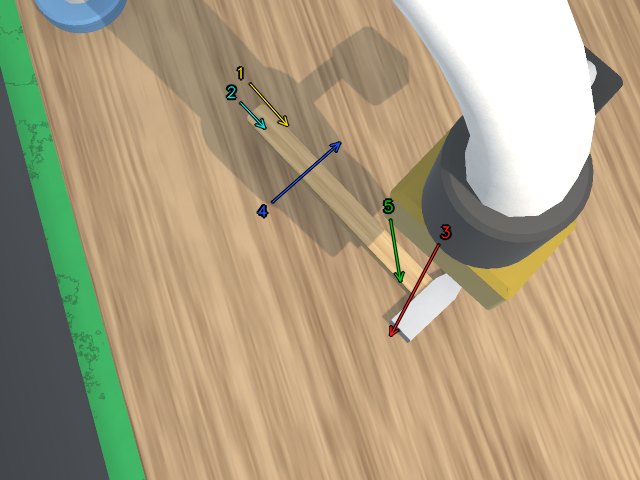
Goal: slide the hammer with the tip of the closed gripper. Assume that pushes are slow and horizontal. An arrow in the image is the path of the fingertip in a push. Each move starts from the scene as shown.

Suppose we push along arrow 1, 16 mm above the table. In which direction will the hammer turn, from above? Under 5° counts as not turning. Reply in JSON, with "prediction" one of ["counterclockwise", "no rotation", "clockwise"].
{"prediction": "no rotation"}

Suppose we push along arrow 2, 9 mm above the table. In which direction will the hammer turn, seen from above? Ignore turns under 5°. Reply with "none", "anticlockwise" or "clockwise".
none

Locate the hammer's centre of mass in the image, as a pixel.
(417, 288)
